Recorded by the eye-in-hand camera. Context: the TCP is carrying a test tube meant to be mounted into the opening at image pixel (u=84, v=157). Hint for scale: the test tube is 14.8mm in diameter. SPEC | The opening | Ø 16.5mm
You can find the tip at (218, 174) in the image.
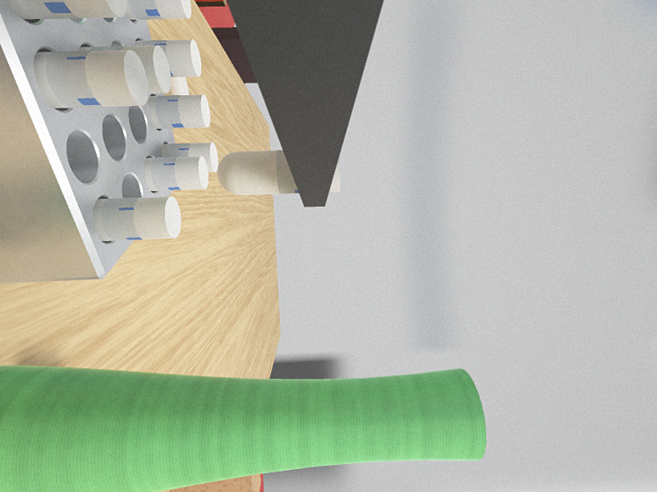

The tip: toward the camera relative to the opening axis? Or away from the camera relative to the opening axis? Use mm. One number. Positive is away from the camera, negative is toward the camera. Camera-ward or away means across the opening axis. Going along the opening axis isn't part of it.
5
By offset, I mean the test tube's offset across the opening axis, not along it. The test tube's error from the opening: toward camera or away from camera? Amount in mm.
Away from camera, 5 mm.
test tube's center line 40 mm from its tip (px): (334, 170)
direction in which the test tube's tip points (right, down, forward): [-1.00, 0.04, -0.03]
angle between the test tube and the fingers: 90 degrees
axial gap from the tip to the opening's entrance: 40 mm
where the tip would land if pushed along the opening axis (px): (97, 178)
